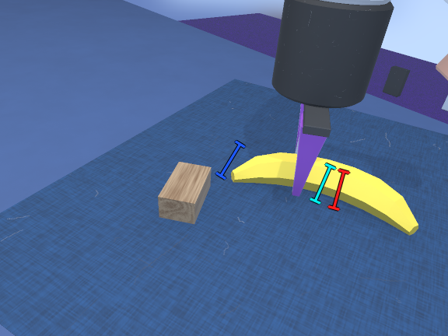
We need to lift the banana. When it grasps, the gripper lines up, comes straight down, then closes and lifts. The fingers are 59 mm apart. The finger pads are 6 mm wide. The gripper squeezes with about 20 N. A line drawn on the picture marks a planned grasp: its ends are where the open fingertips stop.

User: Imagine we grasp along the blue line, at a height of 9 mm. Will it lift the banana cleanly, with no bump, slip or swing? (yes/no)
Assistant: no
